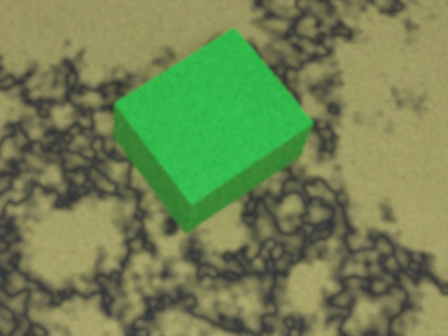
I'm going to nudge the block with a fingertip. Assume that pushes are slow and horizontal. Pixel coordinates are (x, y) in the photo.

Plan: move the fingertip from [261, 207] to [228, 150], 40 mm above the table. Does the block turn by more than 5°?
No
